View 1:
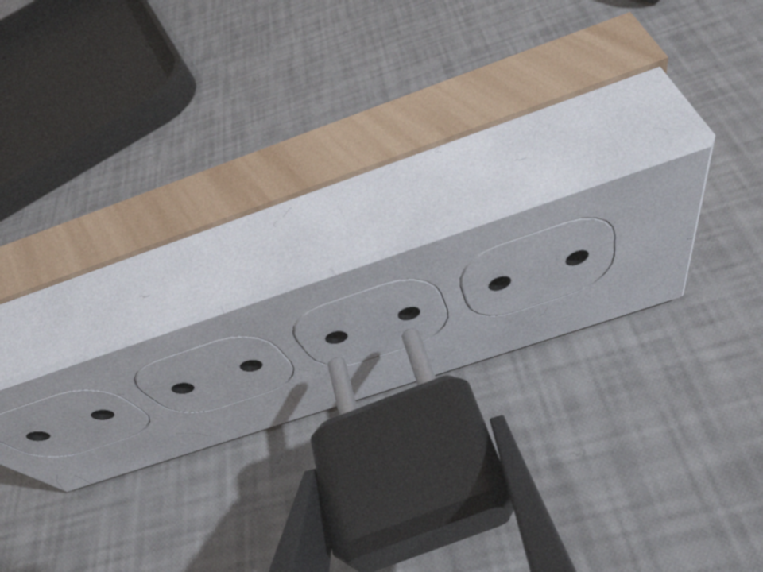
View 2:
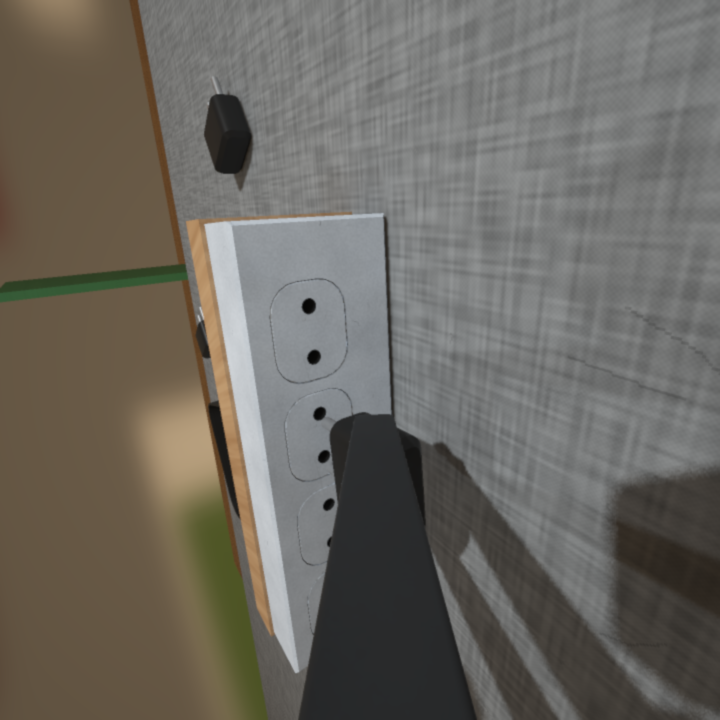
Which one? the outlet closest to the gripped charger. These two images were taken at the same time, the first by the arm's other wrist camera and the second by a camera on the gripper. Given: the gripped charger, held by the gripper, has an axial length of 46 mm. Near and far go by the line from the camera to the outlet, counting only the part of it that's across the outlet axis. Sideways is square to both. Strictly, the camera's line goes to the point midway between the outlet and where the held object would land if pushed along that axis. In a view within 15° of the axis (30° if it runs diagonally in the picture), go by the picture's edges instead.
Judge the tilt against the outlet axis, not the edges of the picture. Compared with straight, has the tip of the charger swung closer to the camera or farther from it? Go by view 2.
farther
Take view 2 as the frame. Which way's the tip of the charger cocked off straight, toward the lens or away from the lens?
Away
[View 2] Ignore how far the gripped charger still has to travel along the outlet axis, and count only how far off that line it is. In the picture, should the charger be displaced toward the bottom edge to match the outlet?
No
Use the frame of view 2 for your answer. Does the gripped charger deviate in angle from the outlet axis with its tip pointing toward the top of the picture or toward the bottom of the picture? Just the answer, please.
Down
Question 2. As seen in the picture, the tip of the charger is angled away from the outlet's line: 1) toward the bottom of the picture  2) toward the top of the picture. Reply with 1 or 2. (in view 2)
1
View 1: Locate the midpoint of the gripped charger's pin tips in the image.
x=372, y=347
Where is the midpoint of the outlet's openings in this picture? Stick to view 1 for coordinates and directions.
x=372, y=325
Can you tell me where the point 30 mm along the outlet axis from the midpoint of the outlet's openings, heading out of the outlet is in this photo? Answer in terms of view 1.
x=397, y=438
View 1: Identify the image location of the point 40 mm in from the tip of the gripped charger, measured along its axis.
x=420, y=509
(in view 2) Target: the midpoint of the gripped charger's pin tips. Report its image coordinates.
x=328, y=444
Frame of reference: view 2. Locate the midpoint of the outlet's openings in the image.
x=321, y=435
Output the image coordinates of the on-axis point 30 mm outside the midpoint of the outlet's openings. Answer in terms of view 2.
x=365, y=469
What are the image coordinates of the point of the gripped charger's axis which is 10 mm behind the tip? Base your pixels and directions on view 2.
x=341, y=454
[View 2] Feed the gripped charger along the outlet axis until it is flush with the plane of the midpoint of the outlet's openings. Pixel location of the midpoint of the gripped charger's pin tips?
x=320, y=438
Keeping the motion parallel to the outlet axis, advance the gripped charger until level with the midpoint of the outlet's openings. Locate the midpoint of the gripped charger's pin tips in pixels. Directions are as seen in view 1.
x=367, y=325
